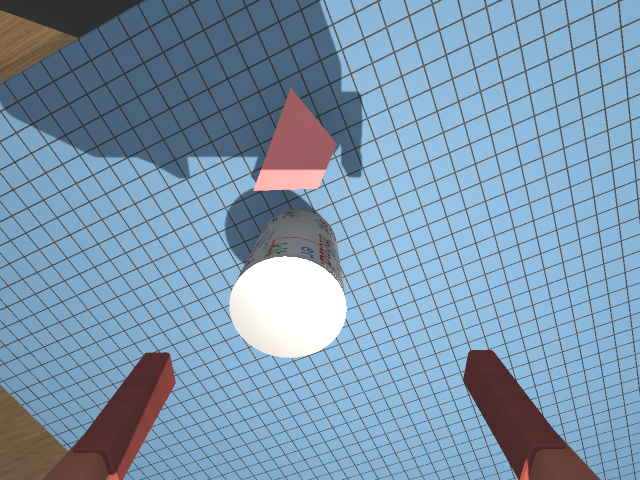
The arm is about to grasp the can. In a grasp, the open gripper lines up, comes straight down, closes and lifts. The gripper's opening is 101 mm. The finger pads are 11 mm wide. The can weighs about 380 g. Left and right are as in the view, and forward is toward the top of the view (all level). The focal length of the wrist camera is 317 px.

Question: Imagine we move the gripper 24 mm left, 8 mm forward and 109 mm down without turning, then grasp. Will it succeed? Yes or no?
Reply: No

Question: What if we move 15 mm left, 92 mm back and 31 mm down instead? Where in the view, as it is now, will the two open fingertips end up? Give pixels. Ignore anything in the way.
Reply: [197, 463] and [385, 462]

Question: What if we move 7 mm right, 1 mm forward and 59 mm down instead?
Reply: [236, 283] and [429, 282]

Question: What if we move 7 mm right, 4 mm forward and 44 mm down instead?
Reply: [226, 294] and [440, 292]
